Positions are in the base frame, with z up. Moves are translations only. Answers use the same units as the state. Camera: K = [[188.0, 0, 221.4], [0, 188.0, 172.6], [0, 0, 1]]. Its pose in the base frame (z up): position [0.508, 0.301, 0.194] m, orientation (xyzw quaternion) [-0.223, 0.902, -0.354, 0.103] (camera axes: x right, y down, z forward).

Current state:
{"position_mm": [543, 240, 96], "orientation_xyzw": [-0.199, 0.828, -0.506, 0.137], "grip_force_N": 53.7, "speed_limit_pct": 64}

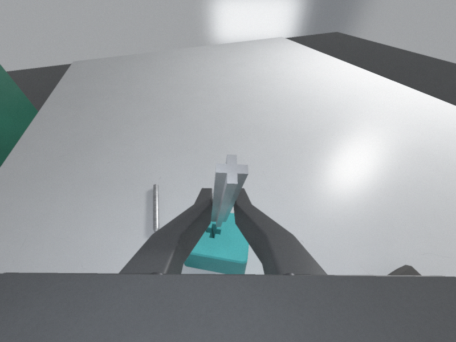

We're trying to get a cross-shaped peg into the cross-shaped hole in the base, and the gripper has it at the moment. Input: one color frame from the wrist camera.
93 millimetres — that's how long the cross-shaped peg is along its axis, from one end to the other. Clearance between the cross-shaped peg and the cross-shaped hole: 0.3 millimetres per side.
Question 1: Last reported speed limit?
64%
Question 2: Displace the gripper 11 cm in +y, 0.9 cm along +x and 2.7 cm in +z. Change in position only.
[9, 110, 27]
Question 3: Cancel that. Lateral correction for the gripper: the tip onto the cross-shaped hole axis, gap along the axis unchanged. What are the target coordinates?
[547, 244, 96]
